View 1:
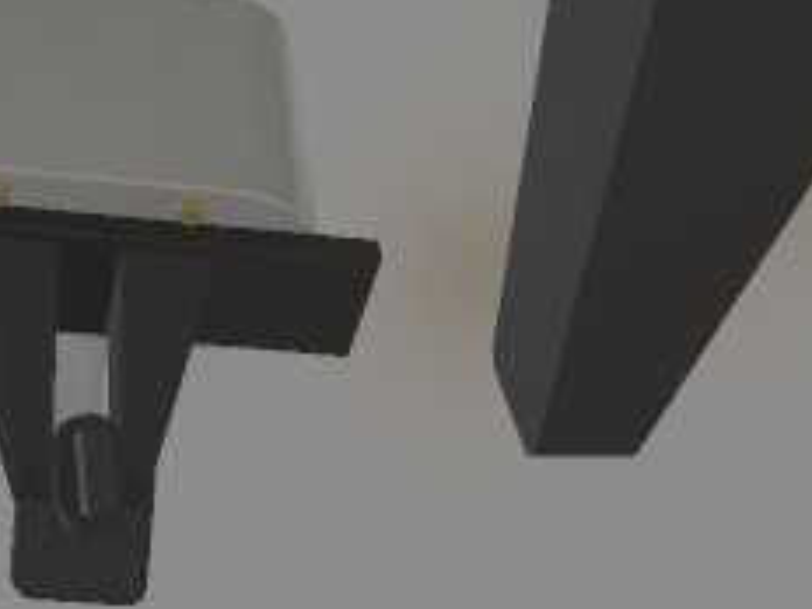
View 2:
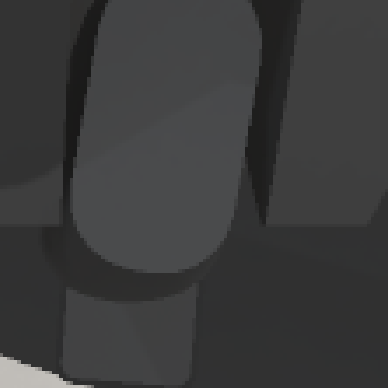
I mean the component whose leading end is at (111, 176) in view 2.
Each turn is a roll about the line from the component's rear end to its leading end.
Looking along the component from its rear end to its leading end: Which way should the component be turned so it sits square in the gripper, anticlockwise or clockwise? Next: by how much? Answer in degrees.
Anticlockwise, 10°
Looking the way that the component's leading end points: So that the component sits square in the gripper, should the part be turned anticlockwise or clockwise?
Anticlockwise
